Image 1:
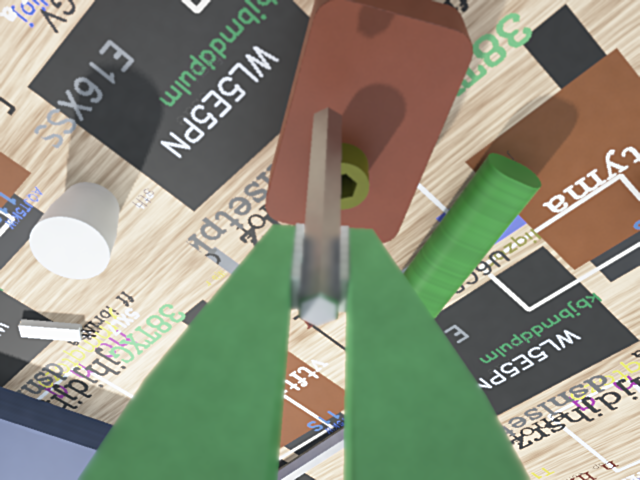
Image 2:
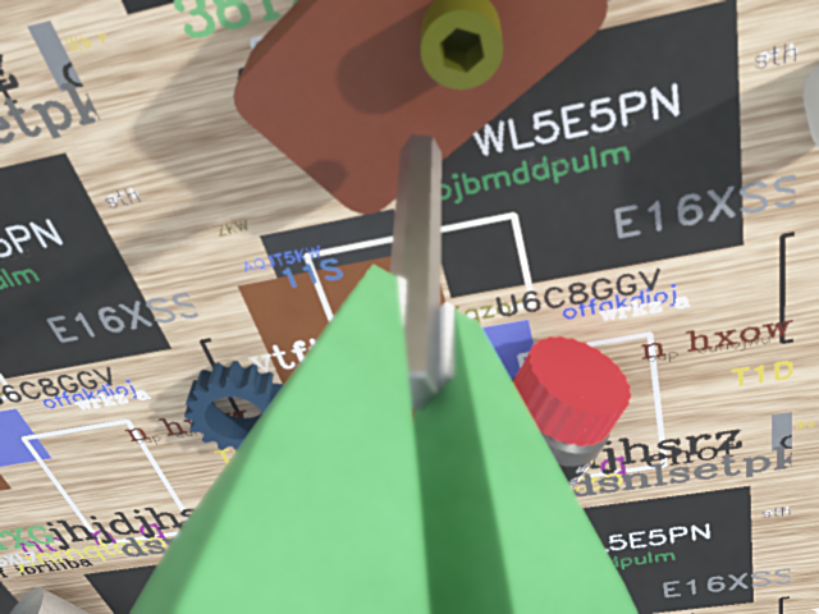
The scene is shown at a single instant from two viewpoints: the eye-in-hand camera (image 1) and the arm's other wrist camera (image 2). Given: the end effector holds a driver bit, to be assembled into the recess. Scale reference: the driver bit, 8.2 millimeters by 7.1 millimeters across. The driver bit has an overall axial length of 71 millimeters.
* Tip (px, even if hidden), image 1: (327, 120)
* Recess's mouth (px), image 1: (341, 186)
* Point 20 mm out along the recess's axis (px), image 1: (340, 230)
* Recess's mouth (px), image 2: (461, 50)
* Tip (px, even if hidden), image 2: (420, 150)
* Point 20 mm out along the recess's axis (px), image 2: (463, 96)
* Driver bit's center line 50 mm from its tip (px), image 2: (414, 301)
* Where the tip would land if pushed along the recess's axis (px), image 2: (421, 147)
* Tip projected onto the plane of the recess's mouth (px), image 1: (327, 118)
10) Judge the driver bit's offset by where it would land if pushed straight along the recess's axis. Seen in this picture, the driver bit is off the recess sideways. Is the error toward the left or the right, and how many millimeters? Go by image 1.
Toward the left, 4.2 mm
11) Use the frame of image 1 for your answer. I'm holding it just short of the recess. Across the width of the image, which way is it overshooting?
To the left.
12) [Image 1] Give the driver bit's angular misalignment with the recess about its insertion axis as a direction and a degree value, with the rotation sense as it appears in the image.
anticlockwise 13 deg
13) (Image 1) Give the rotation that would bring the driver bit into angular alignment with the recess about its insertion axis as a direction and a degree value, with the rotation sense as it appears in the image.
clockwise 13 deg
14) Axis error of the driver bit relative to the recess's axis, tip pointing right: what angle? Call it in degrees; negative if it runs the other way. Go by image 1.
0
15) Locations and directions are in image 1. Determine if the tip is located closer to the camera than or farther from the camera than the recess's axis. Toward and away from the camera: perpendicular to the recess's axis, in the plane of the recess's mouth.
Closer
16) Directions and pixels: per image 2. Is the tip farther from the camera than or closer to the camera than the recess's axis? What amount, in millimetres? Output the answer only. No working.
Farther, 20.0 mm
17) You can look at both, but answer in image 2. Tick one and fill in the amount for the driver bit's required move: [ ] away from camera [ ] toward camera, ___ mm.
Toward camera, 20.0 mm
